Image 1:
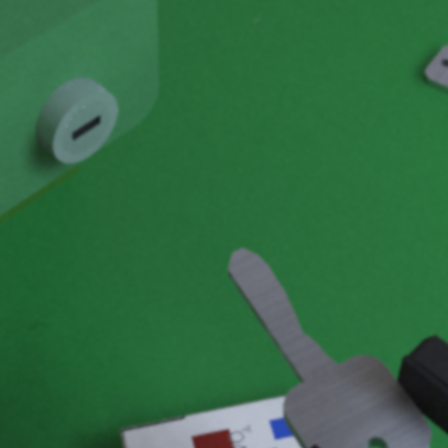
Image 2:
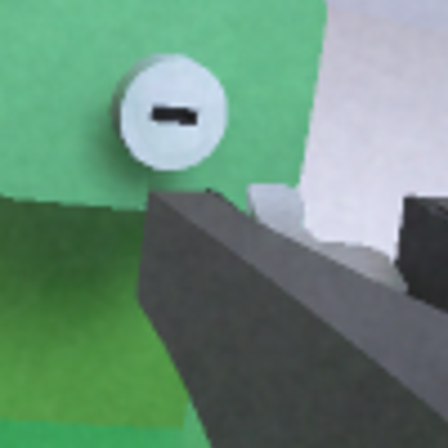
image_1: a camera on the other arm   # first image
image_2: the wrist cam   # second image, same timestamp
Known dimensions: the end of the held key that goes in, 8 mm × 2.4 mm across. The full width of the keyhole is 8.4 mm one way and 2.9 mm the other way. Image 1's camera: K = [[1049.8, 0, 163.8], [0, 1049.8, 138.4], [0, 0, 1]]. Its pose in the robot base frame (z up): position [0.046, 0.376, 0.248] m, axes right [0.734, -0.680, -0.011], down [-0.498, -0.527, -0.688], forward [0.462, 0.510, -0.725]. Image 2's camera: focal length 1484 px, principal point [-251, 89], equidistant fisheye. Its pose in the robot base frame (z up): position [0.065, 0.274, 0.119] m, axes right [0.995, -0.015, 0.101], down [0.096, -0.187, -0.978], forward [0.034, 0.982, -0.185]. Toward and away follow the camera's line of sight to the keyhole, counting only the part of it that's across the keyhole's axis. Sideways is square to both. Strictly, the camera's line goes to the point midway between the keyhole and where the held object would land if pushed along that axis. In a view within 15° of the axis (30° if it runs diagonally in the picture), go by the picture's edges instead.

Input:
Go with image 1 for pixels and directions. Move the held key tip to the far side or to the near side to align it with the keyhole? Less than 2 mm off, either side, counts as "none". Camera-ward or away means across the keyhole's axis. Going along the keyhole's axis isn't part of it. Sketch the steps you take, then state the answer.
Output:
Image 1: leading end at [237, 253], keyhole at [86, 127]
Image 2: leading end at [272, 191], keyhole at [174, 115]
Let g be the gap along the axis, d the offset away from image 1's camera, and s the offset downward in image 1
s ≈ 0.4 mm
In image 1 it looks 40.3 mm out along the axis: 0.83 g + 0.56 d = 40.3
In image 2 it looks 17.5 mm out along the axis: 0.36 g + 0.79 d - 0.5 s = 17.5
Solving: g = 48.3 mm, d = 0.4 mm
Answer: none

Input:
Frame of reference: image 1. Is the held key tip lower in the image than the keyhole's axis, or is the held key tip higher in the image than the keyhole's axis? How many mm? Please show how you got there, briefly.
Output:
Leading end at [237, 253], keyhole at [86, 127]
Gap along the axis ≈ 48.3 mm
Pushed straight in, it lands at [86, 130]
Its miss has a component of 1.7 px toward the bottom of the picture
Scale that way ≈ 4.39 px/mm
Offset = 1.7 / 4.39 = 0.4 mm
Answer: 0.4 mm lower

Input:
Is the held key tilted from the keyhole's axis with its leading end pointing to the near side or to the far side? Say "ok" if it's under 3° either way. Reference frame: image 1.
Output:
far side

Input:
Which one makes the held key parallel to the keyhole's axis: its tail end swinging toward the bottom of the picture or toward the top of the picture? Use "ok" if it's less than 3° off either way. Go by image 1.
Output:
up

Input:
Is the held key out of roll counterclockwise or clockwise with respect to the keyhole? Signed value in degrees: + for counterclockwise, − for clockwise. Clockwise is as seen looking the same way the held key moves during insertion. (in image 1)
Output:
3

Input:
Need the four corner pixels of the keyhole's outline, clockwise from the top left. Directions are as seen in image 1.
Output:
[71, 132], [100, 114], [100, 123], [72, 141]

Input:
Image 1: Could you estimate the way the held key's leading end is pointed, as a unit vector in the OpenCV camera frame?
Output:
[-0.45, -0.64, 0.62]

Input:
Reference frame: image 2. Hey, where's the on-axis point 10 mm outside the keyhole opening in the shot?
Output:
[192, 127]

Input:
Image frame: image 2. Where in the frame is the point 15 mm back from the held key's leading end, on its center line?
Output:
[282, 217]

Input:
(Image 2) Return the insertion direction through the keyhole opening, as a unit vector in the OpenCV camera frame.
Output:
[-0.02, -0.19, 0.98]

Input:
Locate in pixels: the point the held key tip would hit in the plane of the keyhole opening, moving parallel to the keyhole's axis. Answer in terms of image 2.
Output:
[173, 119]
